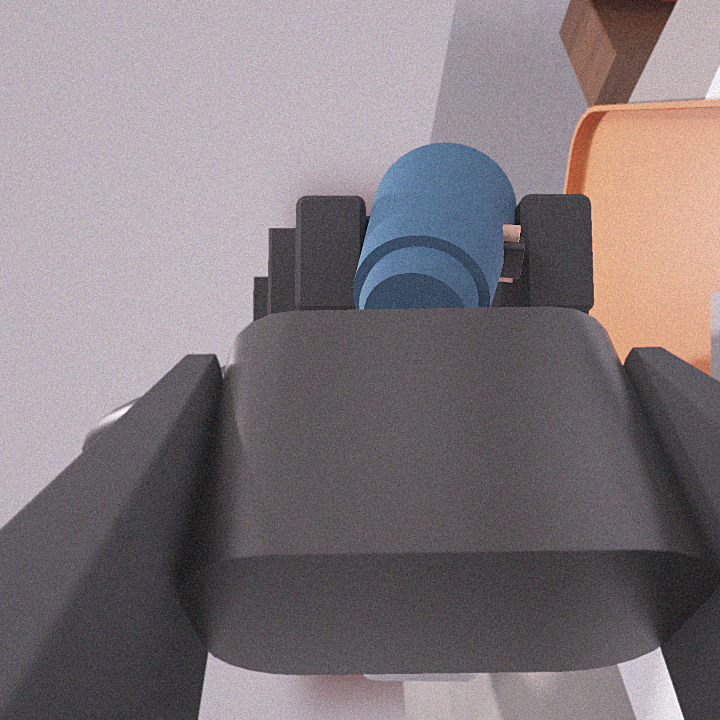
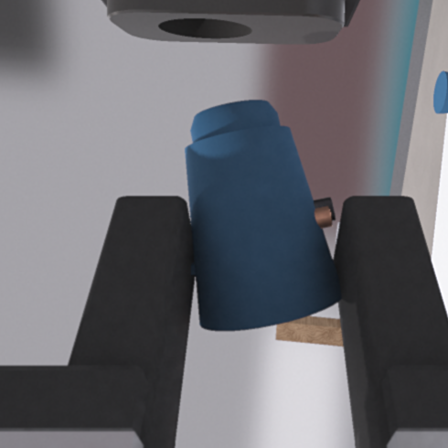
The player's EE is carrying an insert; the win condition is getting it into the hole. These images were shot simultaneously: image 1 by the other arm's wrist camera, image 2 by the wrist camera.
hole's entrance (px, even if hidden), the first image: (379, 395)
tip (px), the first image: (414, 319)
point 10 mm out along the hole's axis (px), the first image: (377, 340)
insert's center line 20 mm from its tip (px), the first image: (431, 259)
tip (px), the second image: (232, 110)
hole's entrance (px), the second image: (205, 29)
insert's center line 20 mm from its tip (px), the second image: (251, 208)
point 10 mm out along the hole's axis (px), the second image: (205, 79)
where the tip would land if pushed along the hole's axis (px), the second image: (233, 28)
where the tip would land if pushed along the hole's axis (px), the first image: (423, 402)
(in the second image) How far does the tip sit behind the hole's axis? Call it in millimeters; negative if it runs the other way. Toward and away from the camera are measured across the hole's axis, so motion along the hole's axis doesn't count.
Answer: -2.2
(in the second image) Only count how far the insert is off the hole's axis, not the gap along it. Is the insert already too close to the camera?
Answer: Yes
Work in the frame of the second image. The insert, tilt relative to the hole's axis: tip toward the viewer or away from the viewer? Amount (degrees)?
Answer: away, 10 degrees
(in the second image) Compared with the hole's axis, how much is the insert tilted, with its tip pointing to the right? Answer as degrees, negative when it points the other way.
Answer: -12
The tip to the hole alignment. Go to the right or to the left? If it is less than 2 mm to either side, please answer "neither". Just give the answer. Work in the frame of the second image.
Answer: left
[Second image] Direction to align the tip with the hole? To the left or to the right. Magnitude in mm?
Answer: left, 5.5 mm
